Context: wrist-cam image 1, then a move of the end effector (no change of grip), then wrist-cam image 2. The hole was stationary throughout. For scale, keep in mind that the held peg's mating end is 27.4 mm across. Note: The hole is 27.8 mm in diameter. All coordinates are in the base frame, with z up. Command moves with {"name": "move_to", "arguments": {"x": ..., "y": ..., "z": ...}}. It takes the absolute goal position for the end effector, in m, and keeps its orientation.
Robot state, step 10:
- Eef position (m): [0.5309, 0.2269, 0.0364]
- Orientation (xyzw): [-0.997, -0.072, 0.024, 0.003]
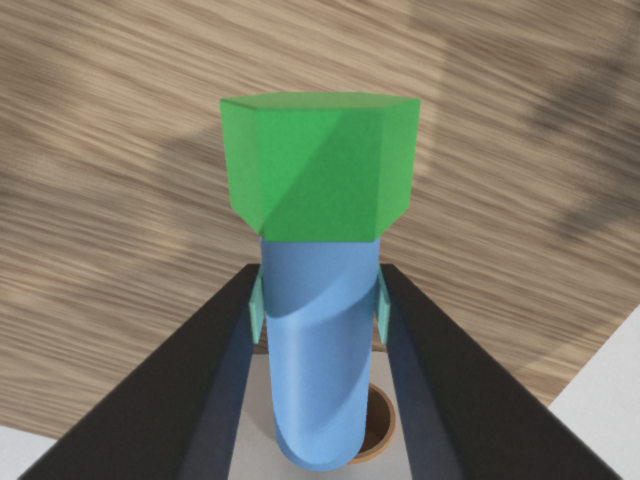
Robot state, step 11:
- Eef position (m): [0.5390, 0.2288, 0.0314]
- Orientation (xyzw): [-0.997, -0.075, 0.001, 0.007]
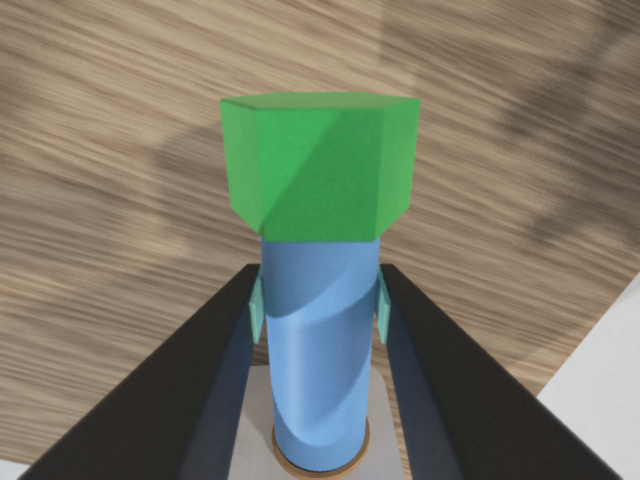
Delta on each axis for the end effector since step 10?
[0.0081, 0.0019, -0.0050]
